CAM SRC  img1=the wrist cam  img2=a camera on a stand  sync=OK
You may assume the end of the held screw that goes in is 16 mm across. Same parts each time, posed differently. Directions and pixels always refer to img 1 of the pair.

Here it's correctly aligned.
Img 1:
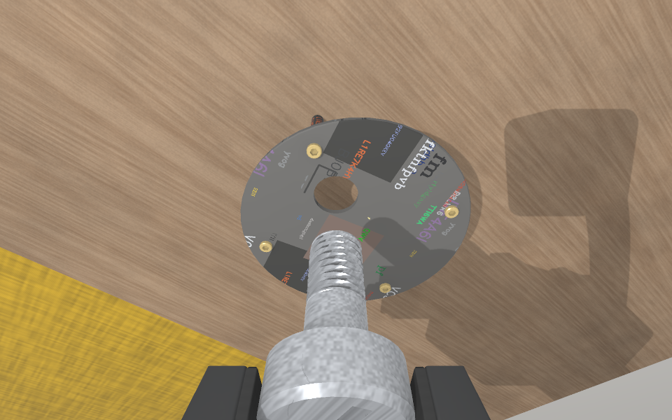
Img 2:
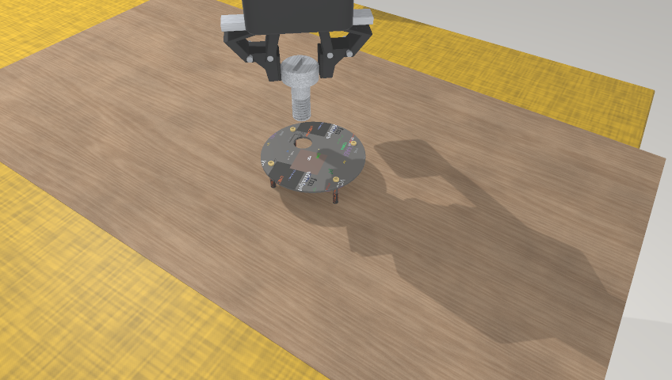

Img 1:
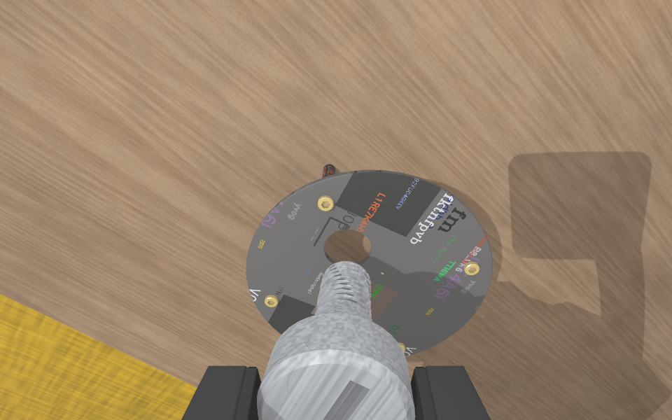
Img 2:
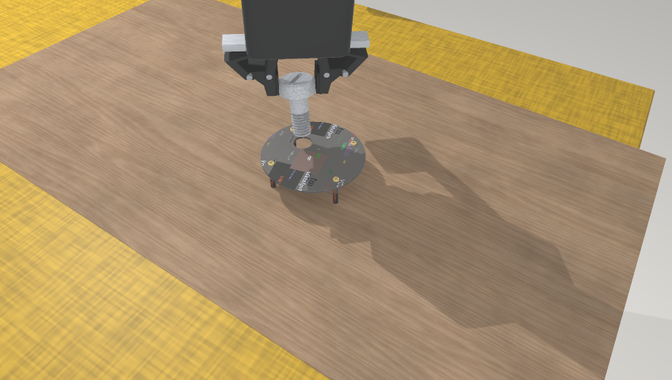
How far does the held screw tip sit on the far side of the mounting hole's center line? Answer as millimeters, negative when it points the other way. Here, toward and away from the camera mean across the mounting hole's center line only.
3
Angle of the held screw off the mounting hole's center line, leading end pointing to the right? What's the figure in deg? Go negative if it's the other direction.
3
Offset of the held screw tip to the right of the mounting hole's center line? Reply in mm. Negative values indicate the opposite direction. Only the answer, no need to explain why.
0
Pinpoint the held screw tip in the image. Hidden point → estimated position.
[346, 281]
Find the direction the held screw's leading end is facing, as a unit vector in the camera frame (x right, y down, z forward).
[0.07, -0.32, 0.94]

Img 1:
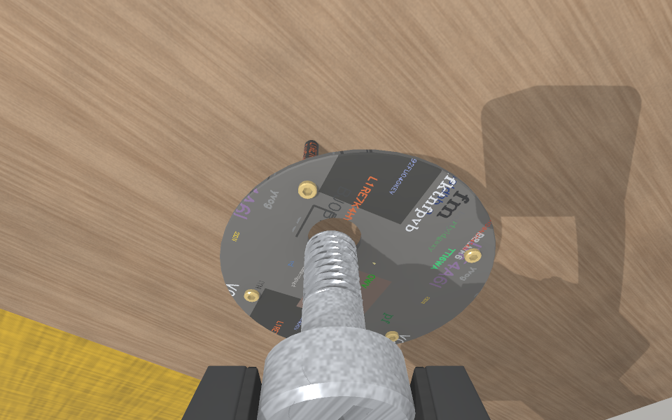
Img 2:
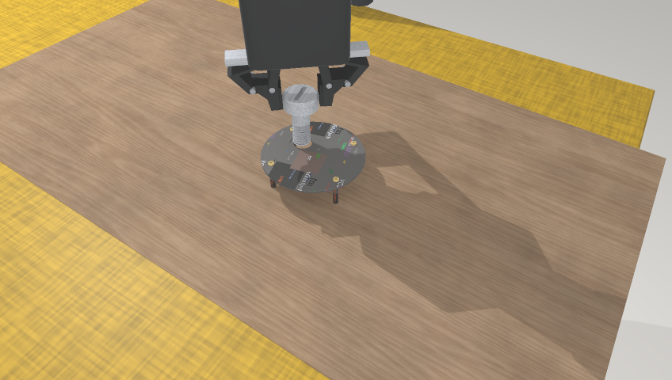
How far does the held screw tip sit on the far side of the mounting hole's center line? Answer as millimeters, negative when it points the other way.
1
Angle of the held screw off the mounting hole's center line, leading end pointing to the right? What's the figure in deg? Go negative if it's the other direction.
-1
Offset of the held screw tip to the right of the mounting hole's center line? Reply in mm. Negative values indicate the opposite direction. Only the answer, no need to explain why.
-1
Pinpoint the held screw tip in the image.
[330, 248]
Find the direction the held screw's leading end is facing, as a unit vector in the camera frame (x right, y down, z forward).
[-0.04, -0.59, 0.81]

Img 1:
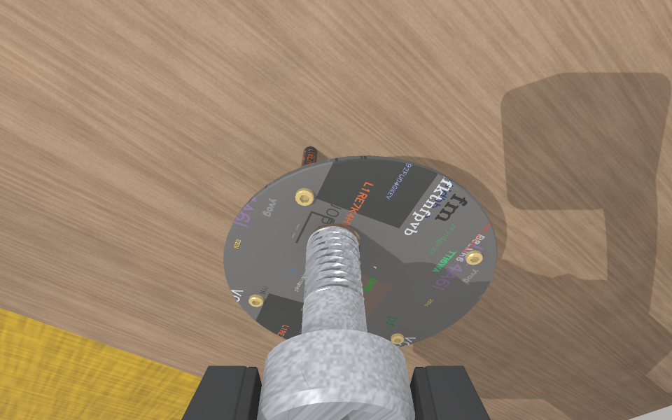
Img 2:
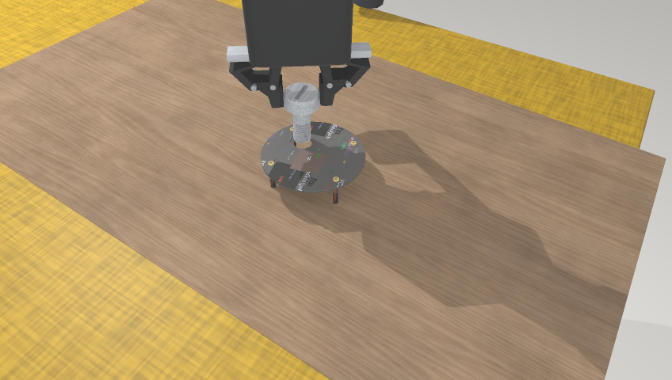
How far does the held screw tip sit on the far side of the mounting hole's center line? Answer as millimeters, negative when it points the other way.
-3
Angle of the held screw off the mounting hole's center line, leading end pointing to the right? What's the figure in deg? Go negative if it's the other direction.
-1
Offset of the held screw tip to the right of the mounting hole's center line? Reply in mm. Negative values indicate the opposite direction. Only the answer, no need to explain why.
-1
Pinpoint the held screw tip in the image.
[332, 243]
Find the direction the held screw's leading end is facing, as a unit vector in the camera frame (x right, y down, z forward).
[-0.02, -0.63, 0.78]

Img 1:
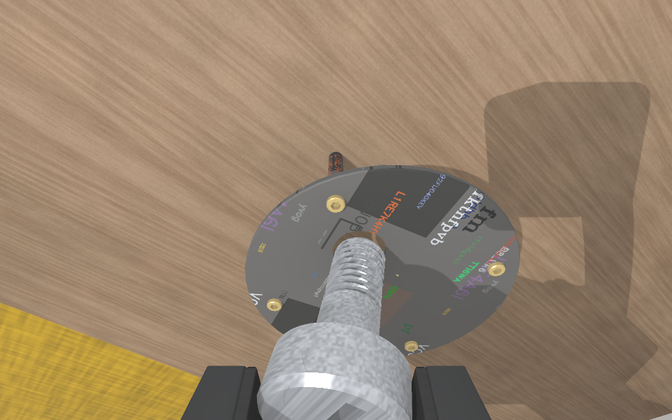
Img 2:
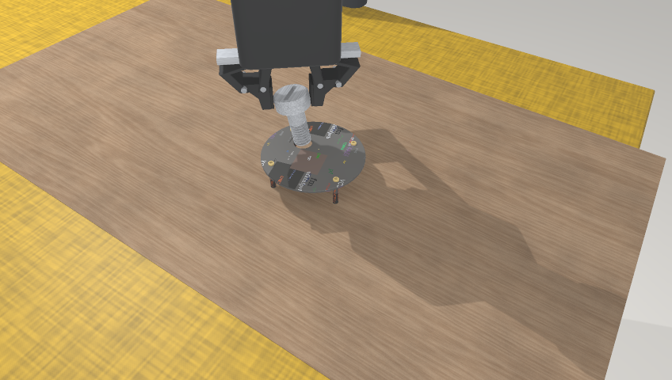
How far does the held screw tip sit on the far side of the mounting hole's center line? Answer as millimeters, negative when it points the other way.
0
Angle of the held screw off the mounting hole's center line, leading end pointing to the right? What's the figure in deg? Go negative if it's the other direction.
9
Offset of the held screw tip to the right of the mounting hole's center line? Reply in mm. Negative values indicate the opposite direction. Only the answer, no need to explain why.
0
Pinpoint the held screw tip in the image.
[359, 256]
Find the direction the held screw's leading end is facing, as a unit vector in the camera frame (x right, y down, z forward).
[0.17, -0.53, 0.83]

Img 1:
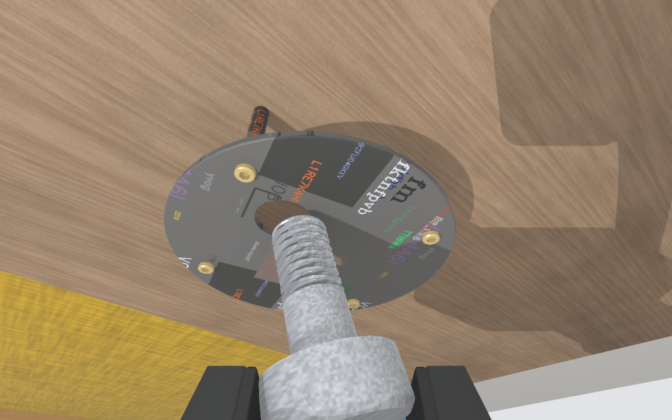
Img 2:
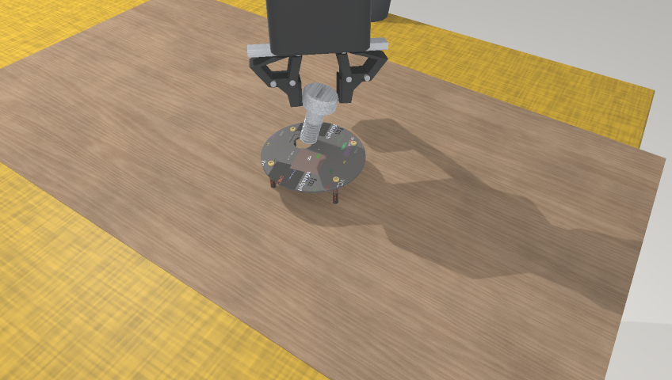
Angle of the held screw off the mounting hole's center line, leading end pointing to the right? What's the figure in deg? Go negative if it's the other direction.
-14
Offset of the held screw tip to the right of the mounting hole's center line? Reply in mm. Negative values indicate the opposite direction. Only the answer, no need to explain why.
5
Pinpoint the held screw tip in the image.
[298, 231]
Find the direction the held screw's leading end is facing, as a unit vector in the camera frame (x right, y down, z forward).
[-0.25, -0.72, 0.65]
